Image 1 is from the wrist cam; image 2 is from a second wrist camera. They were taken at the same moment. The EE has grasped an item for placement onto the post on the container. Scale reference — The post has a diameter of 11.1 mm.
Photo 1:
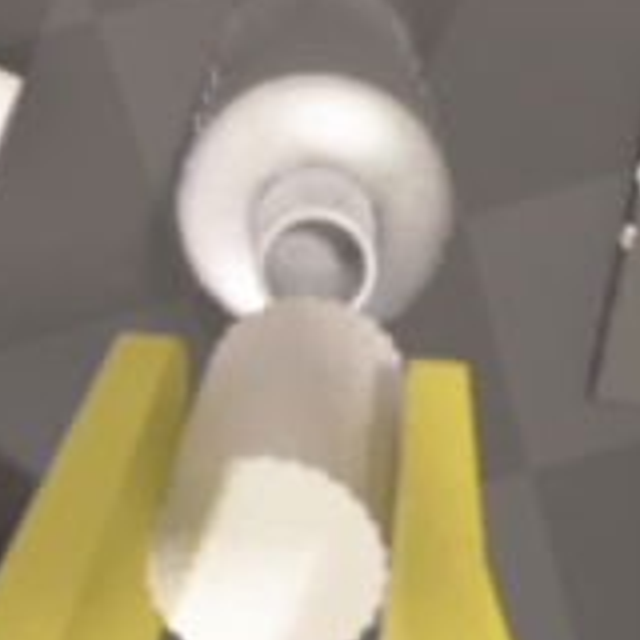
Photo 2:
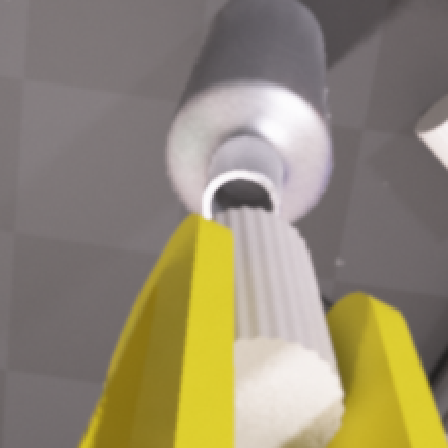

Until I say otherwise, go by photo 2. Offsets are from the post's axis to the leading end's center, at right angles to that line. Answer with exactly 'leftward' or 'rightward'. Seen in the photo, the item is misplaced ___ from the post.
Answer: rightward
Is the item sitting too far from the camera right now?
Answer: No
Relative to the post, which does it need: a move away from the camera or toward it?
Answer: away
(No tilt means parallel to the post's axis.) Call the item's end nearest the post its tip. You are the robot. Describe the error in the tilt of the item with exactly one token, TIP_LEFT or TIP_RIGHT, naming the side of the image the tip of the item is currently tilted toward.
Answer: TIP_LEFT
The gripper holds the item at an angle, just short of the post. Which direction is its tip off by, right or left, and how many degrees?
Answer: Left, 6 degrees
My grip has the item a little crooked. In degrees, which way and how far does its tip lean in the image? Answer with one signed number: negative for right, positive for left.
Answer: 6°
